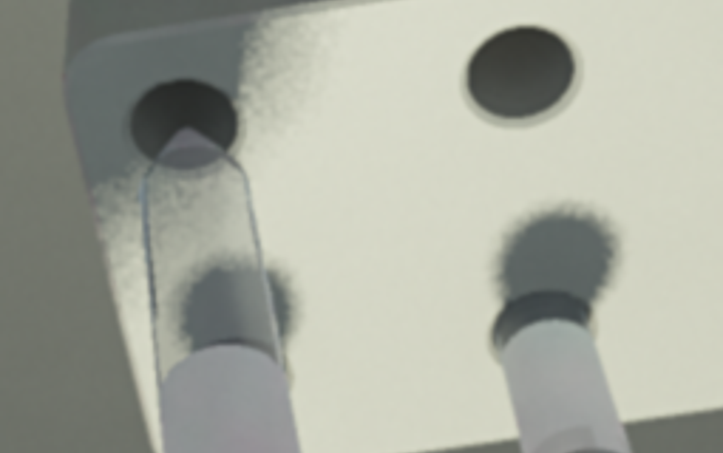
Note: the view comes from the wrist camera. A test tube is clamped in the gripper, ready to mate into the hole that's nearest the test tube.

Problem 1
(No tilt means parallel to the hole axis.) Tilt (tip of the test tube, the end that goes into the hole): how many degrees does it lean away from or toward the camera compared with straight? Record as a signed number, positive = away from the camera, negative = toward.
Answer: 2°
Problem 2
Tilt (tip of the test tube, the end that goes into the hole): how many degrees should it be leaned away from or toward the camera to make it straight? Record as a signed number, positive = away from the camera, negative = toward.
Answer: -2°
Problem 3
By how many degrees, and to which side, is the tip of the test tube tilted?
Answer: 3° to the left
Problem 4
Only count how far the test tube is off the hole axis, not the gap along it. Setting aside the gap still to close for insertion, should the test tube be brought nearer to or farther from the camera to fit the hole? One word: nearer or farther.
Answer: farther
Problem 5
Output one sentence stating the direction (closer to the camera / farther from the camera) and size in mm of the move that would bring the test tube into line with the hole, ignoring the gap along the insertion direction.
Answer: Move it 1 mm farther from the camera.
